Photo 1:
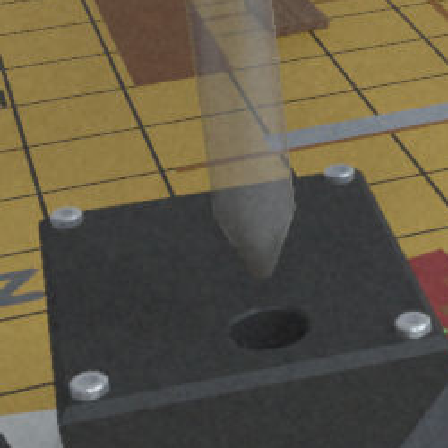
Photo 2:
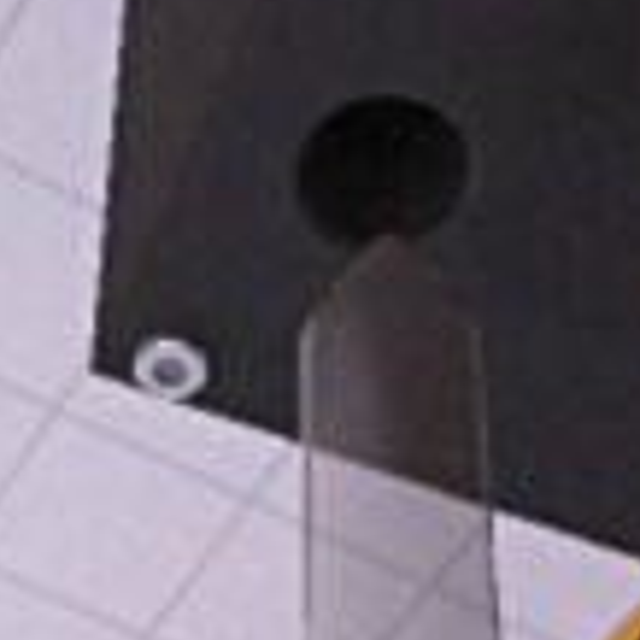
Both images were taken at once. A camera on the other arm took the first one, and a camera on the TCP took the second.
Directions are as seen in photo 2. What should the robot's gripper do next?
It's lined up and straight, so guide it straight in.
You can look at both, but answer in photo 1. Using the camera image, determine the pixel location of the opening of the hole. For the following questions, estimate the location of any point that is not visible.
(269, 327)
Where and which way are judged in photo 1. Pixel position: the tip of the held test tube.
(262, 273)
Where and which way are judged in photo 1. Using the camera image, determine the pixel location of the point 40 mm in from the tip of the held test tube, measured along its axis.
(234, 48)
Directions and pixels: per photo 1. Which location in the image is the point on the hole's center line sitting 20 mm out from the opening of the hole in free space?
(255, 222)
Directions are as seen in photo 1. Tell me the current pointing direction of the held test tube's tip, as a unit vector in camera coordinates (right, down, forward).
[0.01, 0.88, 0.47]
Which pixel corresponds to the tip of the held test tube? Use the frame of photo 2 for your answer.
(387, 253)
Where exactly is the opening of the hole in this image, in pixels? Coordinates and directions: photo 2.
(385, 176)
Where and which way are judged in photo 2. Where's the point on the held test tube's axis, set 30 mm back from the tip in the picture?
(396, 509)
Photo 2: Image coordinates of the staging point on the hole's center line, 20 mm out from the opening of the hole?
(391, 329)
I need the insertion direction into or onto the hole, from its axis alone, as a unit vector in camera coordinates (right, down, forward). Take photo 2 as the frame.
[0.00, -0.75, 0.66]
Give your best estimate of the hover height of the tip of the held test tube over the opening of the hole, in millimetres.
10.4 mm
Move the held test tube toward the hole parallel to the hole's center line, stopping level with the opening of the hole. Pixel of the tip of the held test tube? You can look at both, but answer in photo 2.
(384, 176)
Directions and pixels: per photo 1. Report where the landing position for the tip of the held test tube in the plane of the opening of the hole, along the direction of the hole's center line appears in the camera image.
(269, 327)
